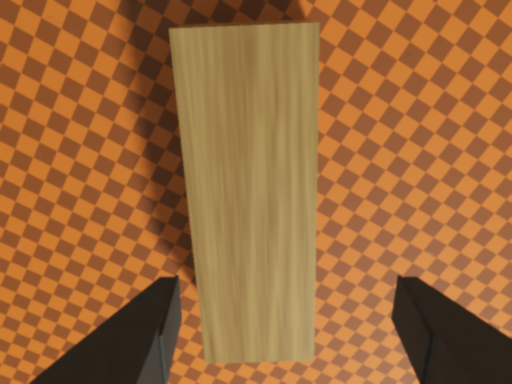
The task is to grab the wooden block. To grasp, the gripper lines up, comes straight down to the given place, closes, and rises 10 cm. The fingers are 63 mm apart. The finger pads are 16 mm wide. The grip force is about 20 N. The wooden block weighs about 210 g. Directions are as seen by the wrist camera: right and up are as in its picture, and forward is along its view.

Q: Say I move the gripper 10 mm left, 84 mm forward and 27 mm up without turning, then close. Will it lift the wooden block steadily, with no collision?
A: Yes
